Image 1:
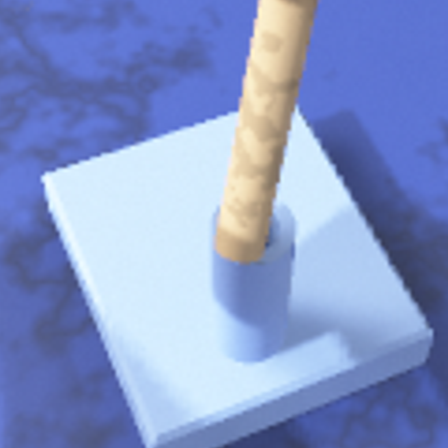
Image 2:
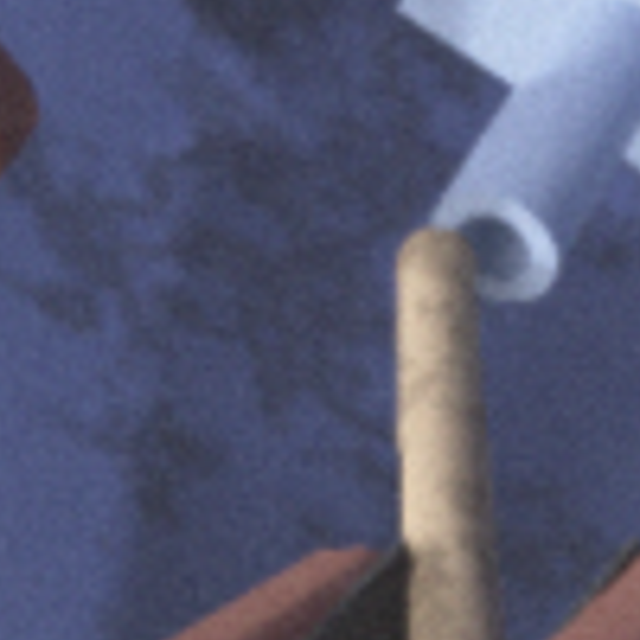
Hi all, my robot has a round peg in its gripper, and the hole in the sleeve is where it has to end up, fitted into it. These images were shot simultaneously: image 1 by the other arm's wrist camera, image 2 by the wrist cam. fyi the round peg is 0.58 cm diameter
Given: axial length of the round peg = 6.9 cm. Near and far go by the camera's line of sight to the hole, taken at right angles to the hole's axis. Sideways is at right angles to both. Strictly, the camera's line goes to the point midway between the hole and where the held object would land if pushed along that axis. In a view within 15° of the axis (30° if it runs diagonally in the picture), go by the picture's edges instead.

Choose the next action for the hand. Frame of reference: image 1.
Swing the round peg's back end 7.9° to the left and 25.8° nearer to the camera, pivoting on its tip. Shift the round peg 2 mm to the right and 4 mm further from the camera. Then guide it straight in.
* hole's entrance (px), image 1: [253, 227]
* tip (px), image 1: [238, 248]
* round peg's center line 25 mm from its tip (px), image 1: [279, 45]
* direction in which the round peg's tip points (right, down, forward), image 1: [-0.18, 0.86, 0.48]
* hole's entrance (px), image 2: [492, 248]
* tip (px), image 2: [436, 261]
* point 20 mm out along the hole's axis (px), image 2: [381, 445]
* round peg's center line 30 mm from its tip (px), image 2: [450, 529]
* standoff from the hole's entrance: 1 mm
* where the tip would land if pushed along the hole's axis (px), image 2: [444, 248]
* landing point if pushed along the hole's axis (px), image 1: [238, 255]
